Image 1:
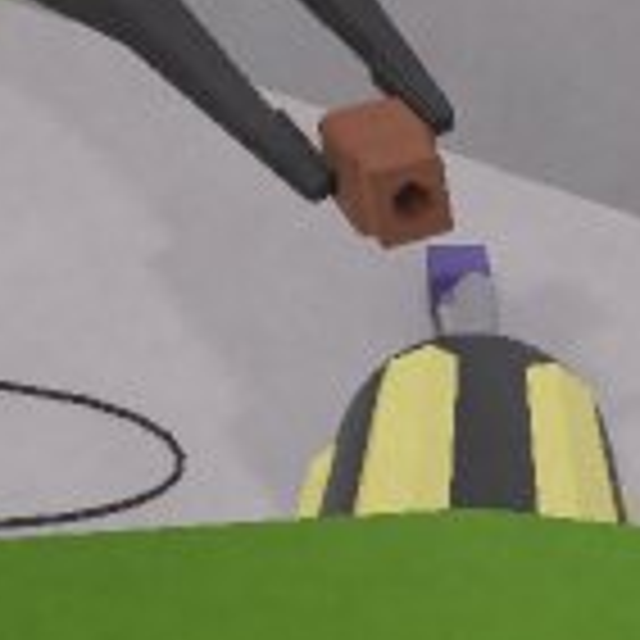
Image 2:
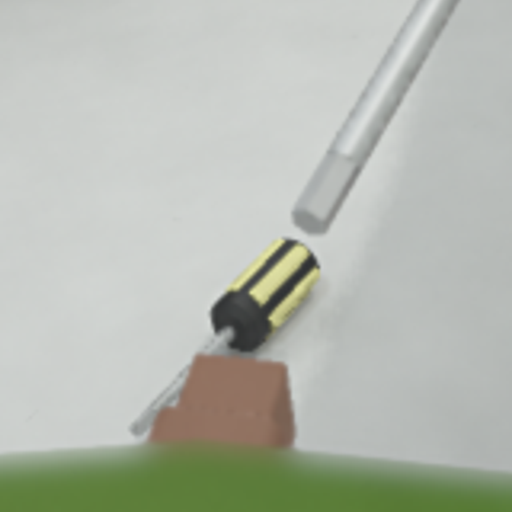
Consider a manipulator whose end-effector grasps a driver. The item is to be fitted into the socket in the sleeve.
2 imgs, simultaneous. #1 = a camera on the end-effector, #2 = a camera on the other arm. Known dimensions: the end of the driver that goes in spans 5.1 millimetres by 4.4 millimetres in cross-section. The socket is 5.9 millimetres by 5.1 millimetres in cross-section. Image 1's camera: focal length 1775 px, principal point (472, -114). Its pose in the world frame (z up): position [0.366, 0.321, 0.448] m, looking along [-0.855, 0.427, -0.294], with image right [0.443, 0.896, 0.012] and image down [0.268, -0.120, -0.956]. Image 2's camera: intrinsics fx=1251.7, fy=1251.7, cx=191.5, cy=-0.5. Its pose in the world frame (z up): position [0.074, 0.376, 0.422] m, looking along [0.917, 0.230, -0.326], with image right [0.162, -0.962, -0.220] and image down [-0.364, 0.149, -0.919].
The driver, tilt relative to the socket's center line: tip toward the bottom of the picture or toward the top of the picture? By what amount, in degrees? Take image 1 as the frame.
10 degrees down

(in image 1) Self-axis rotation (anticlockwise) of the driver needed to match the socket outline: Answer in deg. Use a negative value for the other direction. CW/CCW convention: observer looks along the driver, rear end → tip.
-4

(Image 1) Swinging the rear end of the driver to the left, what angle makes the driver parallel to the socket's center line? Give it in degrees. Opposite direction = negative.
-18

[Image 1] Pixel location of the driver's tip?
(476, 292)

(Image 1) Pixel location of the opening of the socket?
(412, 202)

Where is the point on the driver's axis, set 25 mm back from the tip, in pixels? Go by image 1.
(474, 351)

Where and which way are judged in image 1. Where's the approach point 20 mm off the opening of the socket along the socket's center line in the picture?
(460, 258)

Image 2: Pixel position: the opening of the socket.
(245, 395)

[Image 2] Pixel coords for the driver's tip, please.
(307, 224)

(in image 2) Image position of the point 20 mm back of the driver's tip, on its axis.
(373, 110)

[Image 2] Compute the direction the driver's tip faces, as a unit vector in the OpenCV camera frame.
[-0.49, 0.64, -0.59]

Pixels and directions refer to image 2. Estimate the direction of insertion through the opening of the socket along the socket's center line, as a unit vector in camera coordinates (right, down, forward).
[-0.27, 0.49, -0.83]

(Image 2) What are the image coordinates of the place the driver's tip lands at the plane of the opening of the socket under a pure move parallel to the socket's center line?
(254, 400)

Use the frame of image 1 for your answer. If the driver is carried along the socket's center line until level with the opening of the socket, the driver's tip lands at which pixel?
(406, 209)
